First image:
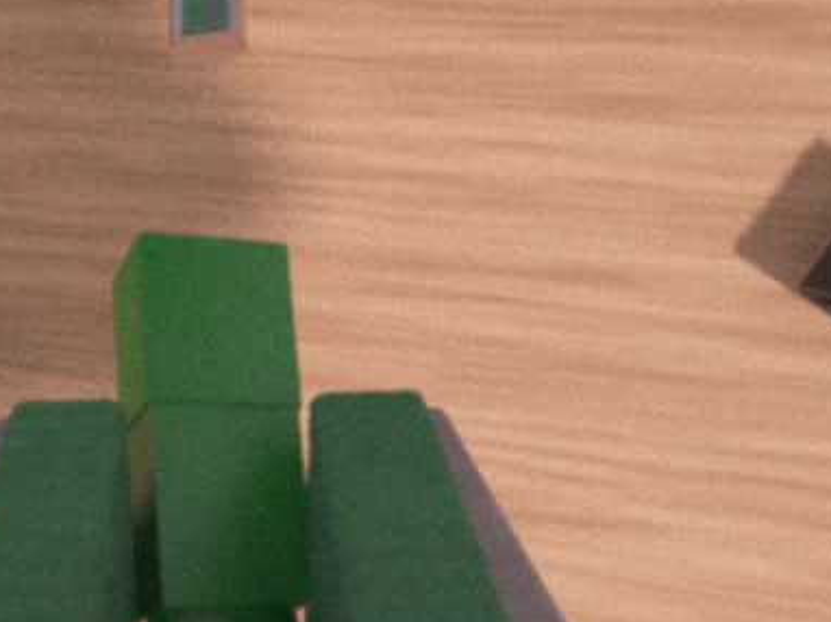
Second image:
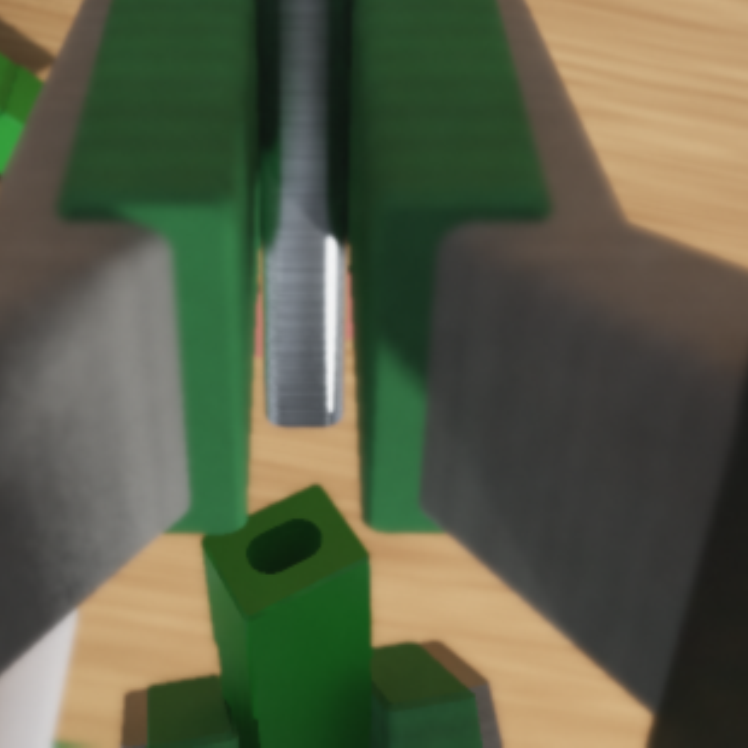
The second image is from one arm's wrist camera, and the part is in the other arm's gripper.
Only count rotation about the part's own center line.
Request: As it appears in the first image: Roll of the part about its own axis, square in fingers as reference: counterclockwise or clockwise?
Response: Clockwise
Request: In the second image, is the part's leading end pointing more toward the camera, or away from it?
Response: Toward
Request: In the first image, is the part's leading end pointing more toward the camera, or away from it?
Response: Away
